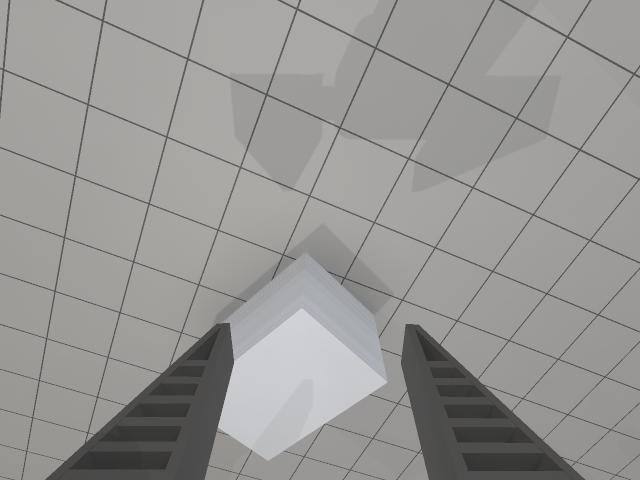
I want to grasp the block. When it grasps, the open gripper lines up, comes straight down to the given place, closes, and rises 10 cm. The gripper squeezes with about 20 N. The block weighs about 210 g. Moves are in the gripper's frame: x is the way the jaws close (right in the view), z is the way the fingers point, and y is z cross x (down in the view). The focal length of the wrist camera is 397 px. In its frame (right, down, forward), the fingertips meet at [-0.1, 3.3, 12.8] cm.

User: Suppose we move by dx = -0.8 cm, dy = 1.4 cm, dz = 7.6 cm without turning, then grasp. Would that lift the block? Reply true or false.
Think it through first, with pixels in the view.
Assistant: Open fingertips: [247, 265] and [355, 266]
Their height above the table: 1.3 cm
Way in: clear.
The fingers overlap it by 3.9 cm from their tips.
They meet a corner or a slope.
That's too steep for friction to hold.
Answer: false

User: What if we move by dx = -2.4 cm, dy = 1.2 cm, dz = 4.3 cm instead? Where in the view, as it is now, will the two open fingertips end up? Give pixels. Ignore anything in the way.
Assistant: [197, 298] and [325, 298]

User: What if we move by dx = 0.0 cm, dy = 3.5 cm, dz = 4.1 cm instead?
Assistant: [257, 343] and [378, 343]

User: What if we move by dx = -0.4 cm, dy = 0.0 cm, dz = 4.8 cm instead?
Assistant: [244, 269] and [371, 269]

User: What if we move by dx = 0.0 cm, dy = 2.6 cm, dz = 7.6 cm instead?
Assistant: [265, 286] and [370, 286]
